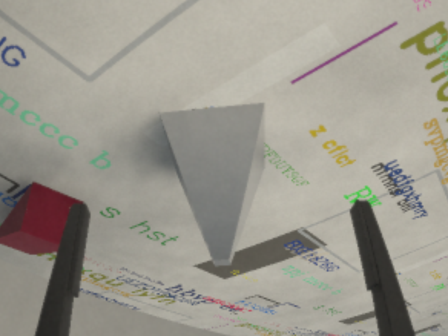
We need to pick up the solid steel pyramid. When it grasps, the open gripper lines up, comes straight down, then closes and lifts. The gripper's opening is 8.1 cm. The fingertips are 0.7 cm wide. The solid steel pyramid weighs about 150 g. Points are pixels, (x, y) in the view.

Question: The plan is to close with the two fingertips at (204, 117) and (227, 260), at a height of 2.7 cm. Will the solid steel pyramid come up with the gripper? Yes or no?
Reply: Yes
